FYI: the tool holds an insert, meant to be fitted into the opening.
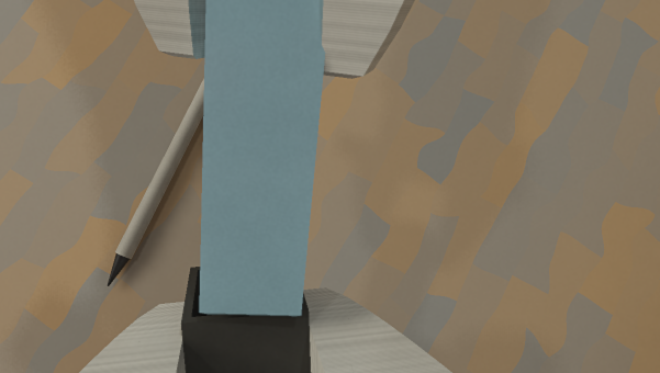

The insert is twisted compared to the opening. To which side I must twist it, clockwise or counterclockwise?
Counterclockwise

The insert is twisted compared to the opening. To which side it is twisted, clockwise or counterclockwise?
Clockwise

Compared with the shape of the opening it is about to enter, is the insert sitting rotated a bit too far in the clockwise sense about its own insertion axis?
Yes

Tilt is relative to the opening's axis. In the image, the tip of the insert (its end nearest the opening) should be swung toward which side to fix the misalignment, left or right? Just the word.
right

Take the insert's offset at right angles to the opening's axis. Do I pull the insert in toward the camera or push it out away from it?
Push it out away from the camera, 6.5 mm.

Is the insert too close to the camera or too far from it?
Too close

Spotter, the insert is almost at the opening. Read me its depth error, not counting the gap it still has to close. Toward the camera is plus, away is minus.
+6.5 mm

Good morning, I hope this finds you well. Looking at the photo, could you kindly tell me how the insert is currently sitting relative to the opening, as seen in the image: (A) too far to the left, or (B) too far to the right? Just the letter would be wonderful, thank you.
B

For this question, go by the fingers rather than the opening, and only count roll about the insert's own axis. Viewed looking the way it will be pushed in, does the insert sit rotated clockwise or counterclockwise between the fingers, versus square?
counterclockwise

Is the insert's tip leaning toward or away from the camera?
It's leaning away from the camera.
